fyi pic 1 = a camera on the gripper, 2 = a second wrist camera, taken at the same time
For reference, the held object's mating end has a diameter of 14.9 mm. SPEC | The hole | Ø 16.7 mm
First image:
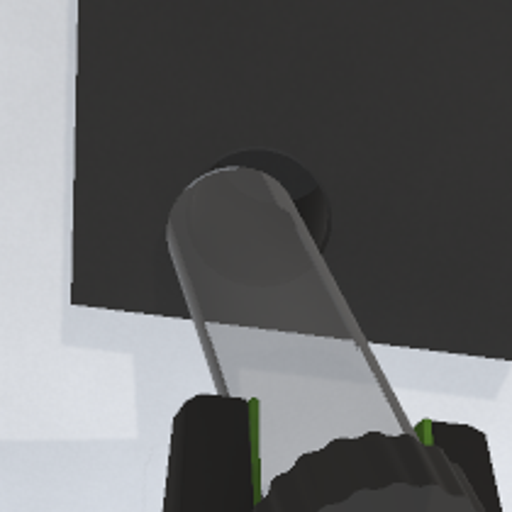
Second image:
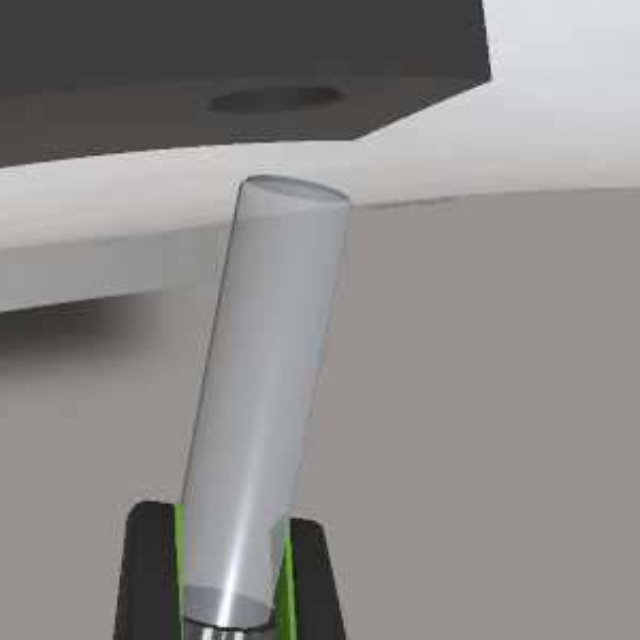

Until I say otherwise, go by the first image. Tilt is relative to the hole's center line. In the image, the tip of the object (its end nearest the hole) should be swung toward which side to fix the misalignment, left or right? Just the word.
right

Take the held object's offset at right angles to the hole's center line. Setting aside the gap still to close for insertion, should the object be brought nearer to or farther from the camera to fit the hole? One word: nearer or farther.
farther

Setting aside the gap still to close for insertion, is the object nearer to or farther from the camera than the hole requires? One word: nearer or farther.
nearer

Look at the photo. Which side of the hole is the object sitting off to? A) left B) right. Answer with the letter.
A

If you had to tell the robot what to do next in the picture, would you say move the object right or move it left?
I'd say move it right.
